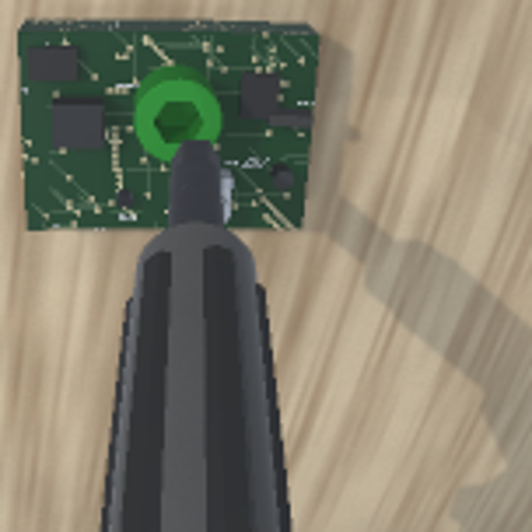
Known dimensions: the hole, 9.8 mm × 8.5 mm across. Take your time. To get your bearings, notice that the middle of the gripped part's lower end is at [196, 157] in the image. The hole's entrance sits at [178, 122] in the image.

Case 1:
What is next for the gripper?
Swing the gripped part's back end 5° to the right and 4° nearer to the camera, pivoting on its leading end. Roll it 2° clockwise, as seen from its back end. Shift the gripped part 1.9 mm to the left and 7.4 mm nearer to the camera. Then push it straight in.
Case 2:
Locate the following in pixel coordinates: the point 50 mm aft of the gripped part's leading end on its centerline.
[196, 313]
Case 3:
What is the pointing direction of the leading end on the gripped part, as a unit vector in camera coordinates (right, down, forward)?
[0.00, -0.55, 0.84]
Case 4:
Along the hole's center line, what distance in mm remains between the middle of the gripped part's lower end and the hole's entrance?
0.6 mm
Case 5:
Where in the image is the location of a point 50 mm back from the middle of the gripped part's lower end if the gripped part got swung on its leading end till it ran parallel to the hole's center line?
[223, 286]
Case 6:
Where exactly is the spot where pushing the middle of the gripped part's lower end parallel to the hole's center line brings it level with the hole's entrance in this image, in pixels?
[195, 156]
